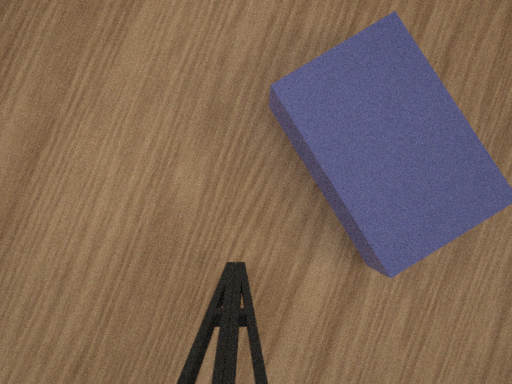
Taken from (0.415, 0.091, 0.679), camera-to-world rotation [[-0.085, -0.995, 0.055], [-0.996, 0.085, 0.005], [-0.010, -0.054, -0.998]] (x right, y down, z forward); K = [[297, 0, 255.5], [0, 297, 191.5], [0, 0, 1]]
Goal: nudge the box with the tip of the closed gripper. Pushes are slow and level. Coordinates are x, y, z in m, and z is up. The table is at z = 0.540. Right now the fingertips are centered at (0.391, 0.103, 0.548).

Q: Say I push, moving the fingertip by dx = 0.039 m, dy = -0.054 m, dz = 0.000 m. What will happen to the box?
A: It slides along with almost no turn.

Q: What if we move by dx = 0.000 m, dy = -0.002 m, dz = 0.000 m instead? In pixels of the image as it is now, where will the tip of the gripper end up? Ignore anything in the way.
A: (241, 267)
